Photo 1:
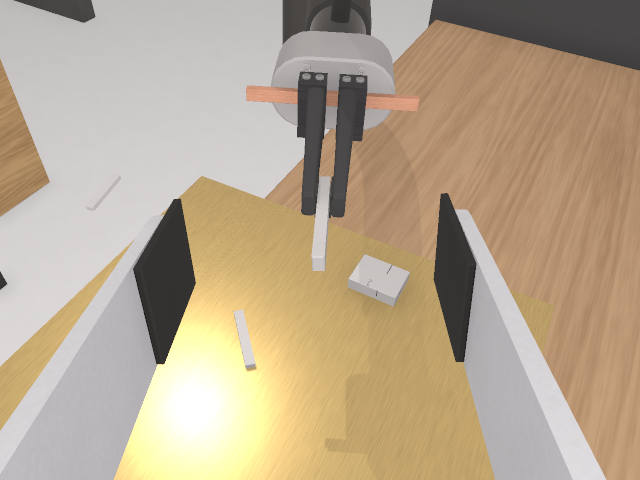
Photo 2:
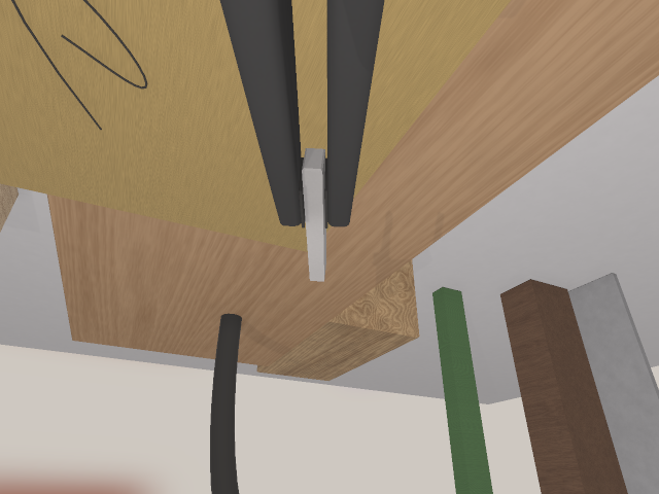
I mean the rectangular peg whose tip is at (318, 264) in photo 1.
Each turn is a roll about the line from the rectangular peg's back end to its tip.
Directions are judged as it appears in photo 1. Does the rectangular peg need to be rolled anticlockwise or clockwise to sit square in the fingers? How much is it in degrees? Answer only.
clockwise, 4°
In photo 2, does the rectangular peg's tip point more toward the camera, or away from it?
away
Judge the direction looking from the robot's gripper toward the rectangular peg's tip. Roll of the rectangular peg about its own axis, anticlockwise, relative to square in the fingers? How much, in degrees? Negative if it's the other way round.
-4
